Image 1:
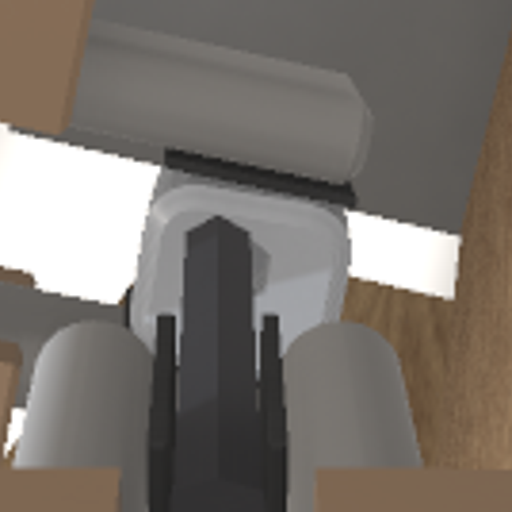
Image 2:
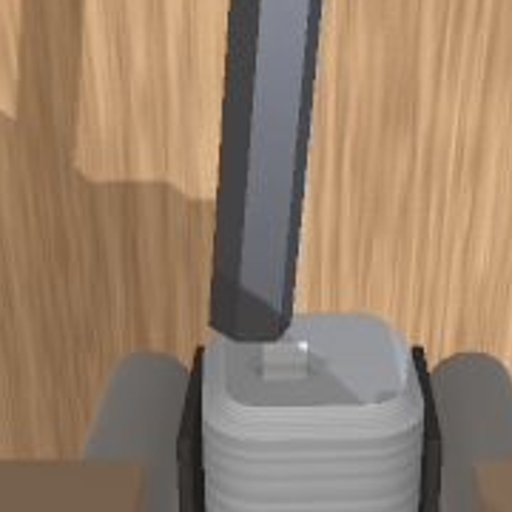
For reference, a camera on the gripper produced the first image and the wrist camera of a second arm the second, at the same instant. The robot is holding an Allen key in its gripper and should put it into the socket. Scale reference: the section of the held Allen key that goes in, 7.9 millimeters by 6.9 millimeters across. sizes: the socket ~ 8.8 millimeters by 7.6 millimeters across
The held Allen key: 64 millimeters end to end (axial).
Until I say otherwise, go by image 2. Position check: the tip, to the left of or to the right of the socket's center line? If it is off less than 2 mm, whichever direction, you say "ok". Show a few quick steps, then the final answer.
Tip at (249, 329), socket at (286, 361)
Gap along the axis ≈ 4.8 mm
Pushed straight in, it lands at (250, 373)
Its miss has a component of 35.5 px to the left
Scale that way ≈ 10.38 px/mm
Offset = 35.5 / 10.38 = 3.4 mm
Final answer: left

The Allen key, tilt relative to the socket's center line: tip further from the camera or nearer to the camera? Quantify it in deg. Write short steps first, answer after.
Tip at (249, 329)
20 mm back along its center line: (266, 120)
If it were straight, that would be at (246, 122)
The difference has a component of 3.3 px further from the camera
At about 3.62 px/mm, that's 3.3 / 3.62 = 0.9 mm
Its rear end leans asin(0.9 / 20) = 3° that way, so its tip points nearer to the camera
Final answer: 3 degrees nearer

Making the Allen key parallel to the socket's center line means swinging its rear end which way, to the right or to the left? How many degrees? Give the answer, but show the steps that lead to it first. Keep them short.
Tip at (249, 329)
20 mm back along its center line: (266, 120)
If it were straight, that would be at (246, 122)
The difference has a component of 20.5 px to the right
At about 11.6 px/mm, that's 20.5 / 11.6 = 1.8 mm
Its rear end leans asin(1.8 / 20) = 5° that way, so its tip points to the left
Final answer: 5 degrees left

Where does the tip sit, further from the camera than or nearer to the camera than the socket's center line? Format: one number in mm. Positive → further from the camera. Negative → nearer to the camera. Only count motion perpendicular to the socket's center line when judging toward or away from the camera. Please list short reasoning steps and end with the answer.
Image 2: tip at (249, 329), socket at (286, 361)
Image 1: tip at (218, 248), socket at (234, 269)
Let g be the gap along the axis, d the offset away from image 2's camera, and s the offset to the right in image 2
s ≈ -3.4 mm
In image 2 it looks 3.0 mm out along the axis: 0.87 g + 0.48 d + 0.01 s = 3.0
In image 1 it looks -1.9 mm across the axis (right is positive): 0.99 d - 0.12 s = -1.9
Solving: g = 4.8 mm, d = -2.3 mm
Final answer: -2.3

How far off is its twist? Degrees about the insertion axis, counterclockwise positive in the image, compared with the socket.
+9

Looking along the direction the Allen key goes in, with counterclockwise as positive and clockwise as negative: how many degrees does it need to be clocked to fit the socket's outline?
-9°
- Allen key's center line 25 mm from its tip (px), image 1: (217, 348)
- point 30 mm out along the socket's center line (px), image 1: (227, 364)
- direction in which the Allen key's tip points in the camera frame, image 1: [0.01, -0.42, 0.91]
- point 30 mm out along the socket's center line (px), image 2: (285, 55)
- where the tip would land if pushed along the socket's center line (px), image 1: (219, 235)

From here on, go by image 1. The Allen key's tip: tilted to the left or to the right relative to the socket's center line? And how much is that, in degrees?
2 degrees left

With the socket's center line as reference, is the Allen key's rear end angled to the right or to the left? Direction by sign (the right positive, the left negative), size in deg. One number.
+2

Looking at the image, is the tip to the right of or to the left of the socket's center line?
left
